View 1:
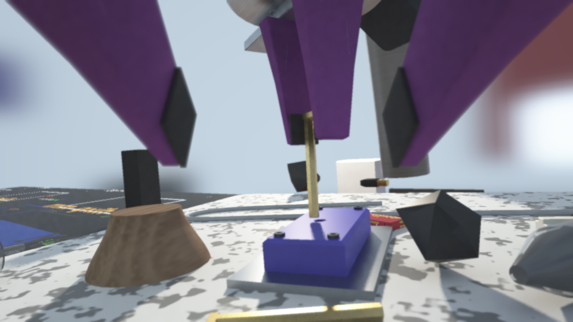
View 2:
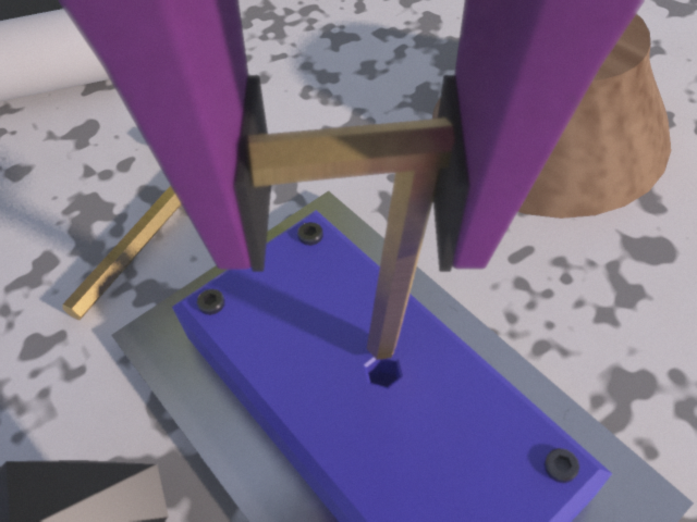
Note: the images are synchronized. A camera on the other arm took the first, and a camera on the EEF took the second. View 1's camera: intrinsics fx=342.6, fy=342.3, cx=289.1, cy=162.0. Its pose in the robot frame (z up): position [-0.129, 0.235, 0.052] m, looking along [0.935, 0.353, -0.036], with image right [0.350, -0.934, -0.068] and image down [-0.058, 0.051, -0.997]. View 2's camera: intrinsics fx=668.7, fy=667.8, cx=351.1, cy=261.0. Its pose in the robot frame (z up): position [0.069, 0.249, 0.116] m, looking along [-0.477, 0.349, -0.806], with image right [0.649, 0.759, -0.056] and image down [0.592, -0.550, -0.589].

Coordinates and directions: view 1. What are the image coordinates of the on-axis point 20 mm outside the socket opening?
[317, 179]
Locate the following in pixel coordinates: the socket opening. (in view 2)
[383, 370]
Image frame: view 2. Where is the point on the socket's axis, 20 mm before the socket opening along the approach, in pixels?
[380, 305]
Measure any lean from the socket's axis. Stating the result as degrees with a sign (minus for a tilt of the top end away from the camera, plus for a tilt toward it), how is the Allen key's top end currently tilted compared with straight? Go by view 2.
+5°
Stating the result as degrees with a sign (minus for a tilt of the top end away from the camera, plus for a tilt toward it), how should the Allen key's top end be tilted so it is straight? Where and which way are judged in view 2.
-5°
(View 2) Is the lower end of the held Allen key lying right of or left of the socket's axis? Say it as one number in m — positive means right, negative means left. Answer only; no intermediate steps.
0.000
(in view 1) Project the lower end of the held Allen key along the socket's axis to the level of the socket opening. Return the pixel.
[314, 221]
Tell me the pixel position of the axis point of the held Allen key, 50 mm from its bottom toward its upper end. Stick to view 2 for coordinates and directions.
[424, 143]
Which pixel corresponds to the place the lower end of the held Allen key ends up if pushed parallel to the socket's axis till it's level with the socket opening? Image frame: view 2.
[381, 352]
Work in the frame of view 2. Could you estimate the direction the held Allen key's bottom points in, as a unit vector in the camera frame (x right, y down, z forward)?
[-0.05, 0.52, 0.85]
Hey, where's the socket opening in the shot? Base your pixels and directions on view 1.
[319, 220]
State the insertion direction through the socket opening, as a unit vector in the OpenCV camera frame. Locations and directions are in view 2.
[0.06, 0.59, 0.81]
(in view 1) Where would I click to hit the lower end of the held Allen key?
[314, 217]
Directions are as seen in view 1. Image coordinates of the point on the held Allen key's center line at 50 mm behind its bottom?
[308, 115]
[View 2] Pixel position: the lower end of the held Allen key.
[381, 347]
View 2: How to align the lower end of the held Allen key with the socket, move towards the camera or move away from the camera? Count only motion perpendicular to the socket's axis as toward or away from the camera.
Towards
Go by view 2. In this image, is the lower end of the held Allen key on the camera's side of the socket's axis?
No
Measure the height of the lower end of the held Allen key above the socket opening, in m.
0.002 m
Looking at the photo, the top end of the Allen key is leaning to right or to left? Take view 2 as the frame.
right
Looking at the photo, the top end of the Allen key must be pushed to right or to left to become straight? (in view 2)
left
